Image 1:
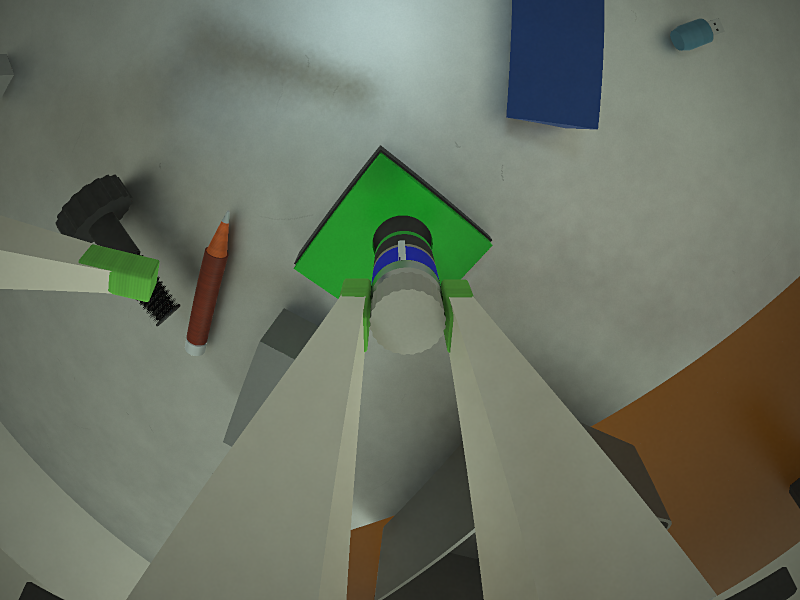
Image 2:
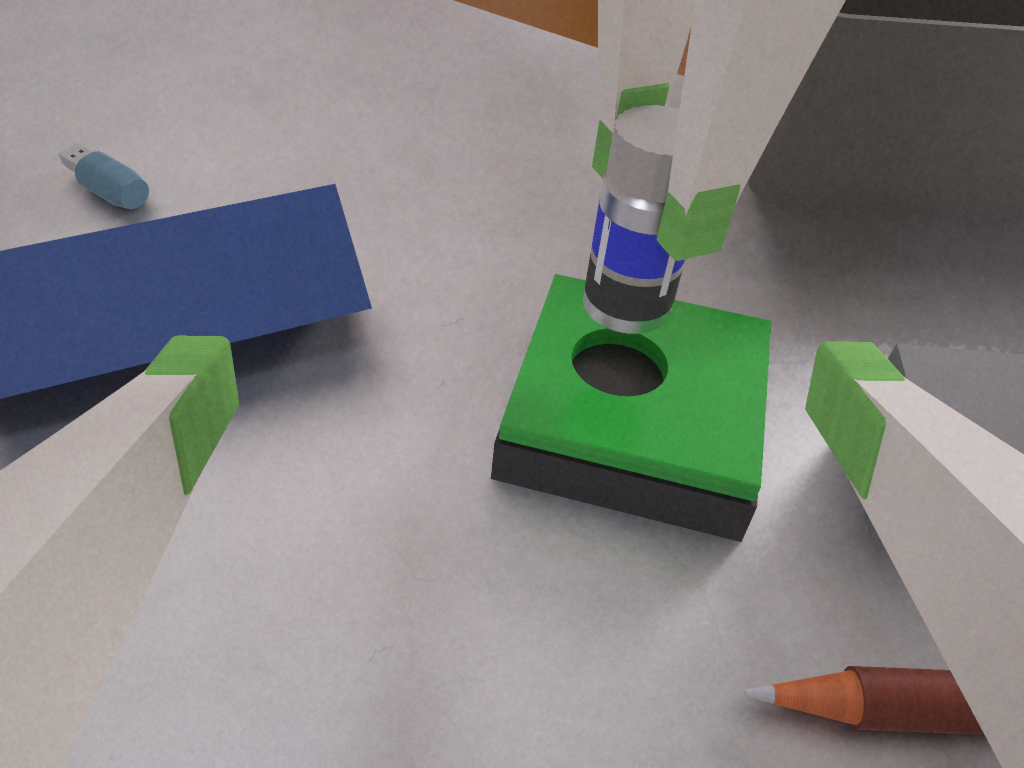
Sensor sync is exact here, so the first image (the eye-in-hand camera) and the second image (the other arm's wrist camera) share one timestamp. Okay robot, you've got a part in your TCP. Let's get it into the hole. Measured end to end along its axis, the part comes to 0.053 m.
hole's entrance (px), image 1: [402, 244]
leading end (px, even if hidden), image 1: [403, 256]
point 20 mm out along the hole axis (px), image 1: [403, 260]
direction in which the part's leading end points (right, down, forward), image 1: [-0.01, -0.47, 0.89]
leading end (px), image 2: [625, 309]
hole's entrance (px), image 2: [619, 361]
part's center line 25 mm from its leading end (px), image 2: [642, 233]
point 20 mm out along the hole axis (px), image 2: [631, 308]
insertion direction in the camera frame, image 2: [-0.07, 0.70, 0.71]
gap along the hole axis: 19.9 mm
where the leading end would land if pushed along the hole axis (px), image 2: [614, 362]
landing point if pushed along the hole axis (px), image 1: [402, 240]
